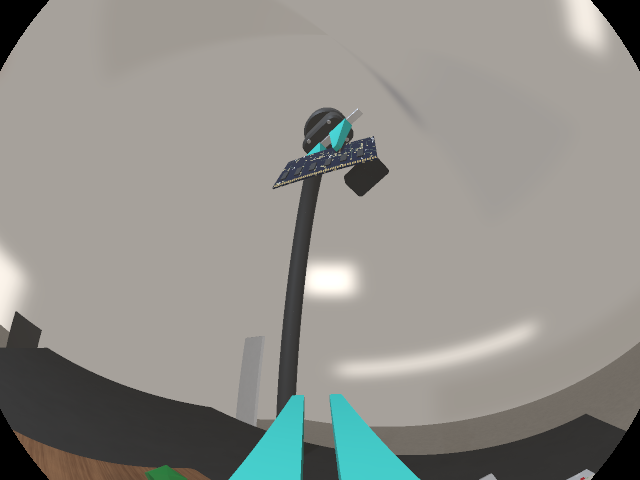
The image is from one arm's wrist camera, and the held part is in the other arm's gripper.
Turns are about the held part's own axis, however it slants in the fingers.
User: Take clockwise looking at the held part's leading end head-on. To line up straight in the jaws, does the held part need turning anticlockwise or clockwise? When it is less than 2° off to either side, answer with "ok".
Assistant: anticlockwise
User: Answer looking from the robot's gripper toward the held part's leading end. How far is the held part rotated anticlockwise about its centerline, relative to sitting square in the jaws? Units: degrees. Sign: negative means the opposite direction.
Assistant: 24.2
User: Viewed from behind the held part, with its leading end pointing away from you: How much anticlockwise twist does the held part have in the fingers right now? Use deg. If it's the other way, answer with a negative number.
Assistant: 24.2
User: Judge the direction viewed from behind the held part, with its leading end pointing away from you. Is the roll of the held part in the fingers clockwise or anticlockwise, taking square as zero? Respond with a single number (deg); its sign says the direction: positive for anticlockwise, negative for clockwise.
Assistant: 24.2
